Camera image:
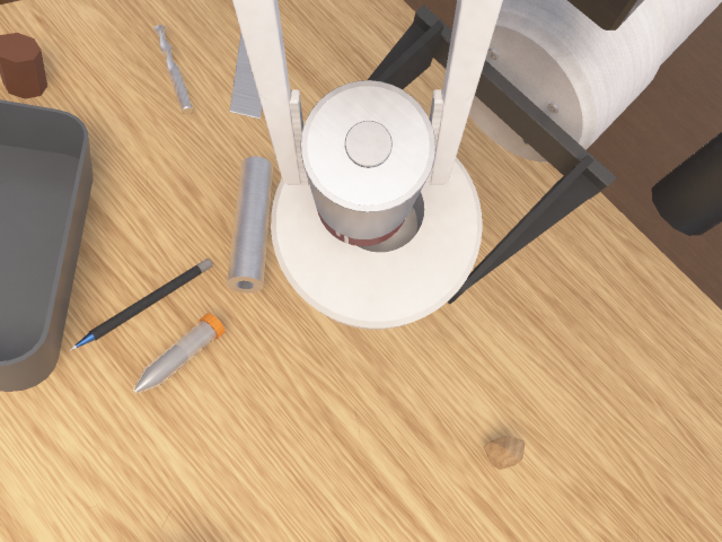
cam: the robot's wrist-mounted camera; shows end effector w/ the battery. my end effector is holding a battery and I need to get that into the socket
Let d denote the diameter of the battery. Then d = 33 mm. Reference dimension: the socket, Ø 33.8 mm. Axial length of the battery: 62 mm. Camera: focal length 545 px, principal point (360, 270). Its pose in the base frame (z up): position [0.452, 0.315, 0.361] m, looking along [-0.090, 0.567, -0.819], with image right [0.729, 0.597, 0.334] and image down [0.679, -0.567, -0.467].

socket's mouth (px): (380, 208)
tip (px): (362, 200)
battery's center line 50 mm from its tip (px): (367, 158)
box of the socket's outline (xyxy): [335, 165, 424, 252]
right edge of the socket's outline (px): (424, 208)
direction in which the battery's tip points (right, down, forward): [-0.02, 0.09, 1.00]
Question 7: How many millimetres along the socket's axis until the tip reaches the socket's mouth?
Unclear from nearly end-on: about 10 to 31 mm. A side view would help.
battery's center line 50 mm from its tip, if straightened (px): (363, 151)
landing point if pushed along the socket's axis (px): (362, 209)
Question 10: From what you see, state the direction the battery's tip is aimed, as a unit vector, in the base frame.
[-0.04, 0.50, -0.86]
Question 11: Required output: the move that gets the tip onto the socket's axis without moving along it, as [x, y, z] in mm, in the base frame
[4.5, 4.3, 2.4]
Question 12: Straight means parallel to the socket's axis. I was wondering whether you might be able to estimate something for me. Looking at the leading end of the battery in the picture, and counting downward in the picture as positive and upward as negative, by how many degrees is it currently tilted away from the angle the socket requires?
-2.3°
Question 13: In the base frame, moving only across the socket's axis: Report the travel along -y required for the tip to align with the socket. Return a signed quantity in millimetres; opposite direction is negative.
-4
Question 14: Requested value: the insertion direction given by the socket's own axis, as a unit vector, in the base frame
[0.00, 0.49, -0.87]
